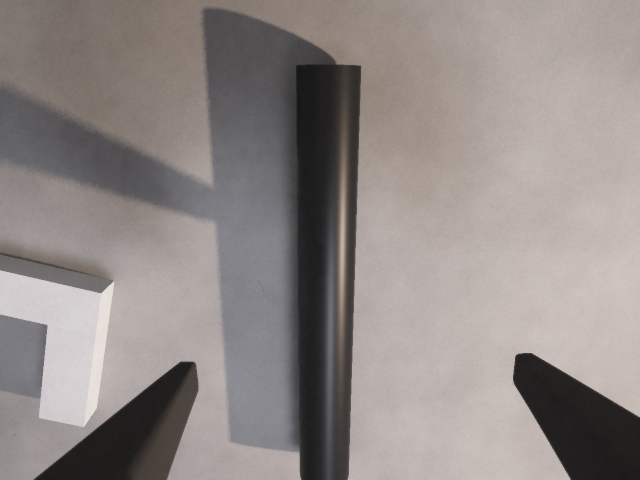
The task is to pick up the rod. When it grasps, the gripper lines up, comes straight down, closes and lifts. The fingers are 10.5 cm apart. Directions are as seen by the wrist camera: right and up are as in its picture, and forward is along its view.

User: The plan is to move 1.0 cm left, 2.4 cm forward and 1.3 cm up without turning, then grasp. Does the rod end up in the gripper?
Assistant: No.

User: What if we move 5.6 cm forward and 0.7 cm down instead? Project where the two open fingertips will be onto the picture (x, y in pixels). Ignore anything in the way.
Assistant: (229, 354) and (463, 348)

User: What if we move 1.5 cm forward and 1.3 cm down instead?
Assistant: (207, 399) and (497, 393)

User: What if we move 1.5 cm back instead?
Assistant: (184, 389) and (534, 381)
